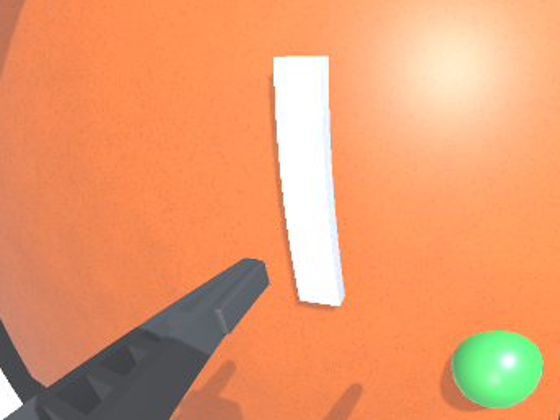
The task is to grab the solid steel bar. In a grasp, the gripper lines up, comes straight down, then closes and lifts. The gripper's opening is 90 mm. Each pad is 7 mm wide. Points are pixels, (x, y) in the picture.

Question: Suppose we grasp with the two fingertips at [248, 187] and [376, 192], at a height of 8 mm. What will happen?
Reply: It's held firmly, and lifts cleanly.
